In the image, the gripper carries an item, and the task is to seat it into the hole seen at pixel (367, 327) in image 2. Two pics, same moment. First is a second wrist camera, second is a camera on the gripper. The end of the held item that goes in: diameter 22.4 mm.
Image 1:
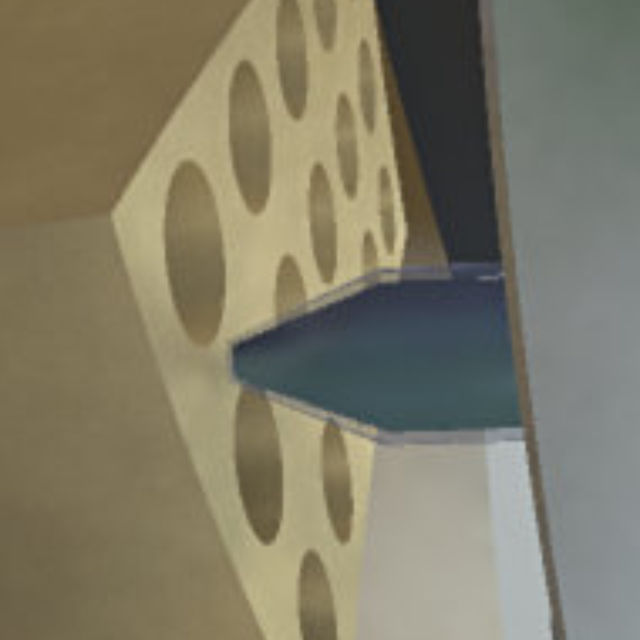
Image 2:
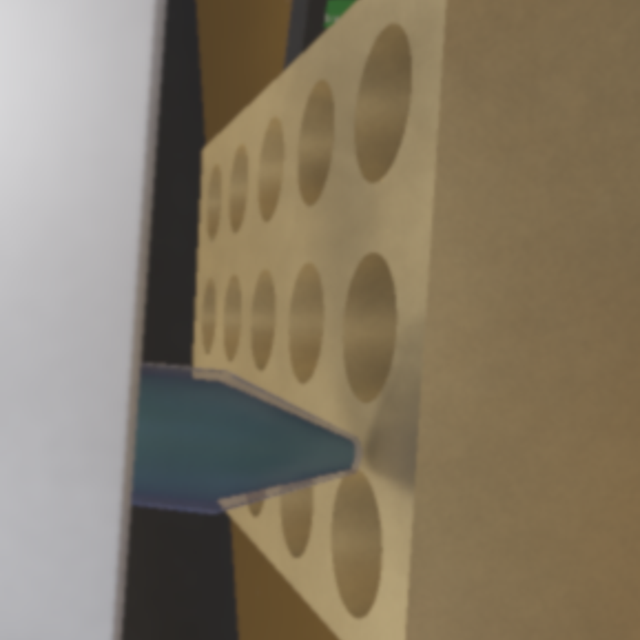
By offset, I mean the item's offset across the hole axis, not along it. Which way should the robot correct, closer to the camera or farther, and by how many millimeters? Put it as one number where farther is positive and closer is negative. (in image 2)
+1.6 mm
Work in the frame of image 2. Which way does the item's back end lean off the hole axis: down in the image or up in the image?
up
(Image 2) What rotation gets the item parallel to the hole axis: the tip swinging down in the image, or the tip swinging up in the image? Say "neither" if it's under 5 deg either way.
neither
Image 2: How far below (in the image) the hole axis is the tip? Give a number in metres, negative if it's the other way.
0.0196
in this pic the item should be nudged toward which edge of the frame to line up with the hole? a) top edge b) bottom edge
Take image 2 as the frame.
a
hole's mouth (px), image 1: x=260, y=461
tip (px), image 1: x=231, y=361
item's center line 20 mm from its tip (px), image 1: x=380, y=357
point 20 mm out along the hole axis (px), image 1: x=395, y=449
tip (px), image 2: x=354, y=455
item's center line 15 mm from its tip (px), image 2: x=252, y=445
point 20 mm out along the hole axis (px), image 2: x=232, y=324
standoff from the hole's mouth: 0.0018 m
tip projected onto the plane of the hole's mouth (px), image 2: x=367, y=455
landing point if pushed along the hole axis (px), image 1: x=219, y=362
